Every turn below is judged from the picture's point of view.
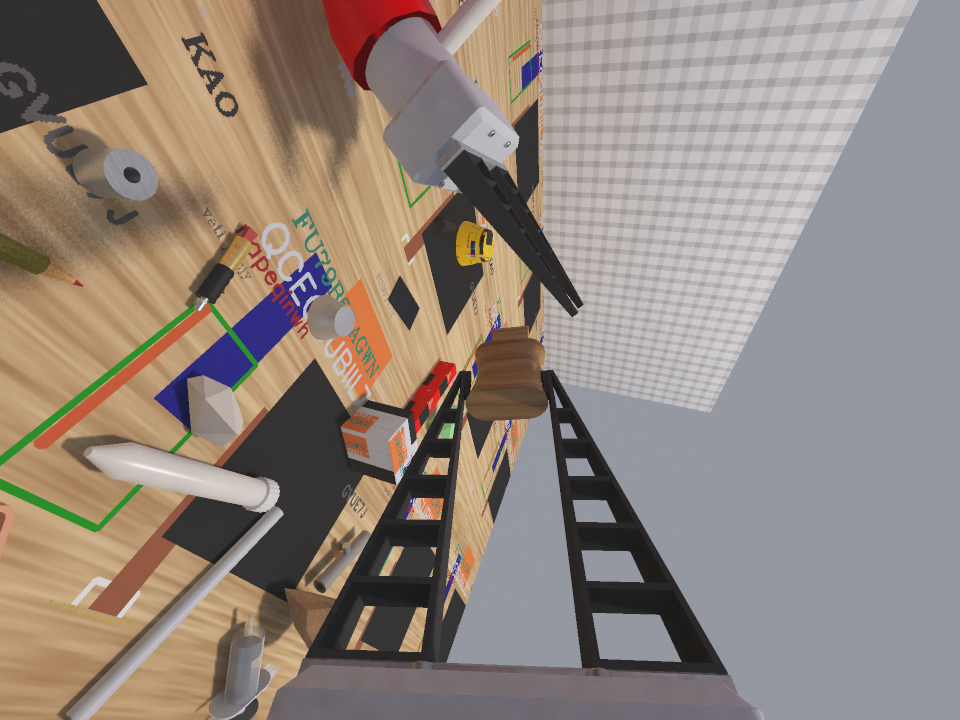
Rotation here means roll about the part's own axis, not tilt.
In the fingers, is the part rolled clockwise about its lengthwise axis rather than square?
no
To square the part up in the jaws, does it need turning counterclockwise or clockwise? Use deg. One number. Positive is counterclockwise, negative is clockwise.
-7.6
